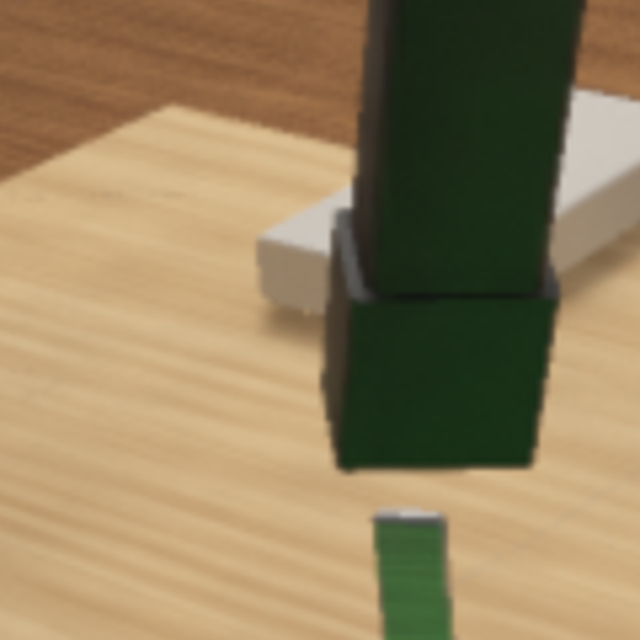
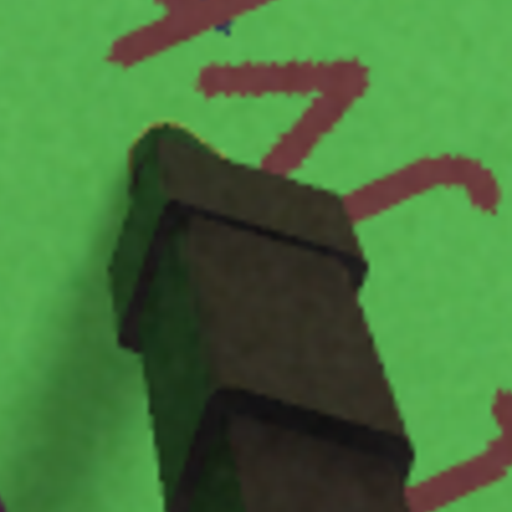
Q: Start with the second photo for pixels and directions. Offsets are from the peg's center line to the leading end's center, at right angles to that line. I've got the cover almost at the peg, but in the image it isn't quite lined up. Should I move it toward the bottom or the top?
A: top
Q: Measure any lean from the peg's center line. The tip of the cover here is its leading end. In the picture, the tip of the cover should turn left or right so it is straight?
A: right
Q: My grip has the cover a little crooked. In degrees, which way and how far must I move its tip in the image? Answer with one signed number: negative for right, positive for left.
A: -3°
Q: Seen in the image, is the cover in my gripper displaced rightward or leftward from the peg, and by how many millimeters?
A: Rightward, 1.6 mm
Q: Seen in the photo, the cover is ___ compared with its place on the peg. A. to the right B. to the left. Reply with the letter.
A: A
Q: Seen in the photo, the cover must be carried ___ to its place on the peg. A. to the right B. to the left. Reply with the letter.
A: B
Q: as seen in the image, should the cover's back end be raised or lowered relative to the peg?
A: it should be raised.
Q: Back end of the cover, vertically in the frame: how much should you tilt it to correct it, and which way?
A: 14°, up
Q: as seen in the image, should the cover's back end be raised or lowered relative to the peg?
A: it should be raised.
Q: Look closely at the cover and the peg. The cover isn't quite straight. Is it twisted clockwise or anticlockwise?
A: anticlockwise
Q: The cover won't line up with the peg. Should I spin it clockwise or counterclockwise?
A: Spin it 17° clockwise.
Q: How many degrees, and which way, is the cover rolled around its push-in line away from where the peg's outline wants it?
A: 17° counterclockwise.
